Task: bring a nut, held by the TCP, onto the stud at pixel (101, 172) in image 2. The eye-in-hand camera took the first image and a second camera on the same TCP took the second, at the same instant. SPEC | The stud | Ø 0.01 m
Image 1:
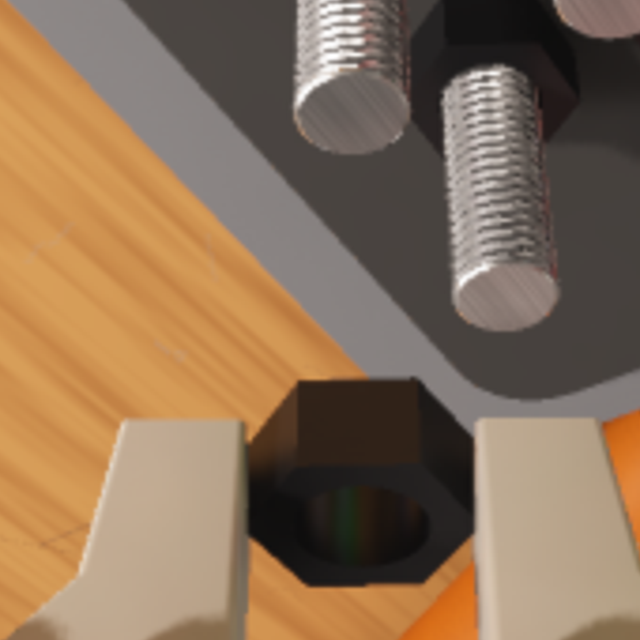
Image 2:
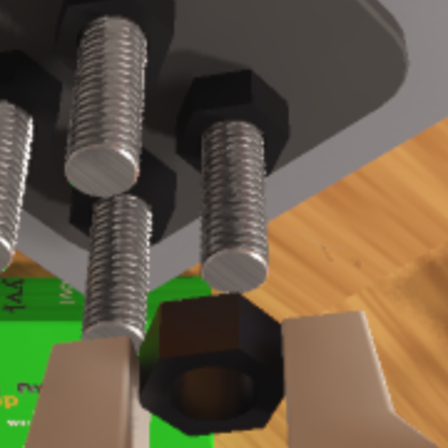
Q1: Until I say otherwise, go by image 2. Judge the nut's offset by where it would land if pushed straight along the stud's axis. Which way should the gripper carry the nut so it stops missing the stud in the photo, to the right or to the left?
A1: It should carry it to the left.
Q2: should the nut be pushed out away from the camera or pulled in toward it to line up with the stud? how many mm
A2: pulled in toward the camera, 4.9 mm
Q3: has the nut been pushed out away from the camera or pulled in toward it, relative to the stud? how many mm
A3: pushed out away from the camera, 4.9 mm
